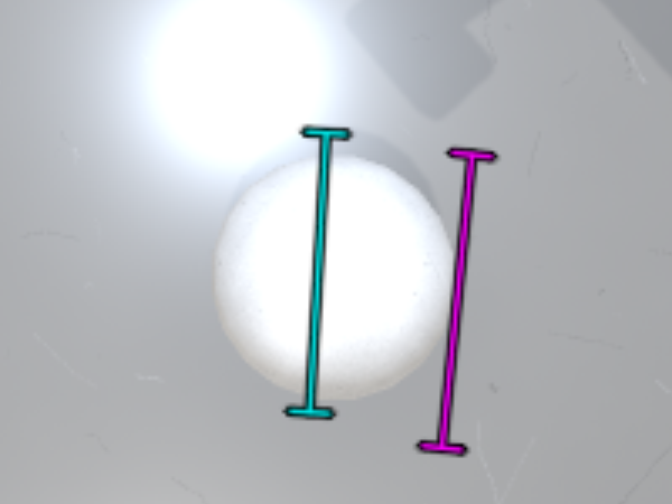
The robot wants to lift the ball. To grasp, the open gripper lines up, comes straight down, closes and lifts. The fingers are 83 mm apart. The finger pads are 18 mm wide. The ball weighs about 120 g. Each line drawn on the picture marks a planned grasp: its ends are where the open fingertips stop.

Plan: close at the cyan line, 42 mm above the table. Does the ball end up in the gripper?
Yes
